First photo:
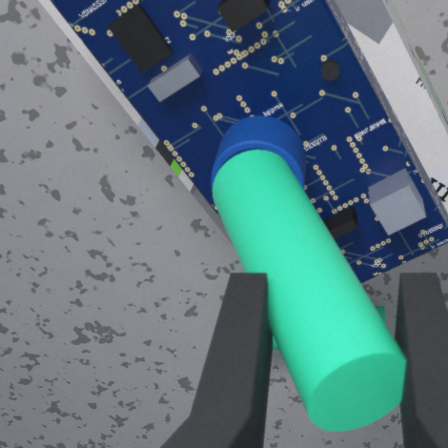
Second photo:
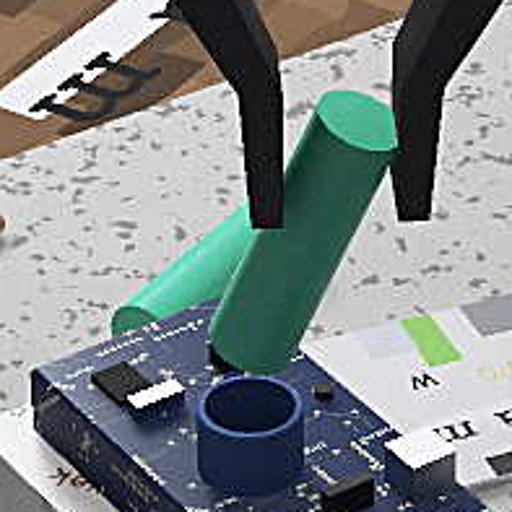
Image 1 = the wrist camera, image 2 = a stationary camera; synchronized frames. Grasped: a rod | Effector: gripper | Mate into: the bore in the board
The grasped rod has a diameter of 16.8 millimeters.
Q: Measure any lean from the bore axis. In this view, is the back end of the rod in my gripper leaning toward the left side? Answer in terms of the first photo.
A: No
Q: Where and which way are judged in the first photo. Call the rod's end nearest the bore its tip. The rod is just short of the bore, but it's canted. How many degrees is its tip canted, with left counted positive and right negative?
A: +22°
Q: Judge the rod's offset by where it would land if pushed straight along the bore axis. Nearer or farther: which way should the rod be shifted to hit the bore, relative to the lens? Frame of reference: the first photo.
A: Farther
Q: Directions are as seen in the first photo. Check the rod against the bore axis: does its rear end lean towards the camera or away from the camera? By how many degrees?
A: 1 degree away
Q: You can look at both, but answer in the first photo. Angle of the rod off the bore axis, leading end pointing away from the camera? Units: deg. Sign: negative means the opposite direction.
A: -1
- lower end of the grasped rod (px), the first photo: (253, 187)
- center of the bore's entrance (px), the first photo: (257, 185)
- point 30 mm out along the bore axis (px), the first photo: (243, 262)
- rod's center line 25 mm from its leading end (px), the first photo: (293, 263)
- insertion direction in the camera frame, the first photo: [0.00, -0.65, 0.76]
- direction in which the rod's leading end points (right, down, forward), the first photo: [-0.36, -0.68, 0.64]
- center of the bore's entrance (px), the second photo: (249, 405)
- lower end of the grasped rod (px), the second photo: (249, 343)
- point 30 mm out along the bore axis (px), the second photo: (248, 273)
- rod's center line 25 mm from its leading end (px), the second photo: (297, 247)
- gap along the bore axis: 10.7 mm
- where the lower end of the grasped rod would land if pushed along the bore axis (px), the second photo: (250, 389)
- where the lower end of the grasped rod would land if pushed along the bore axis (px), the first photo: (258, 164)
